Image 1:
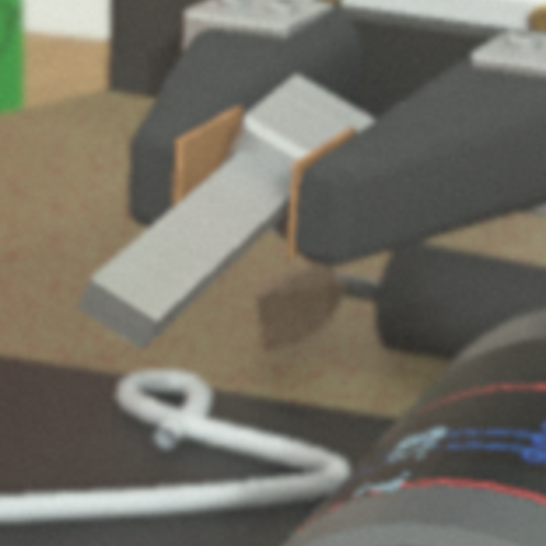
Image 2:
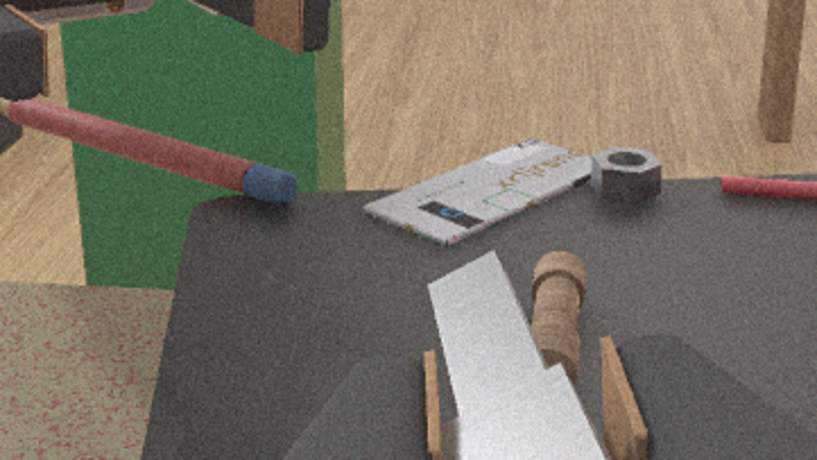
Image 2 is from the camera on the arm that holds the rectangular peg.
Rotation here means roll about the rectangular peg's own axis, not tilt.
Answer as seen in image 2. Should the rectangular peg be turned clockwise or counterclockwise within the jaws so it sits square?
clockwise
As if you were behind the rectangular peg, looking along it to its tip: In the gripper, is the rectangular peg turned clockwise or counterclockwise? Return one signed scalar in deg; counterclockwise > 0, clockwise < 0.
23.5
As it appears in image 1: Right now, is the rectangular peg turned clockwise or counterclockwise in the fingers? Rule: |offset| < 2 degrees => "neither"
clockwise
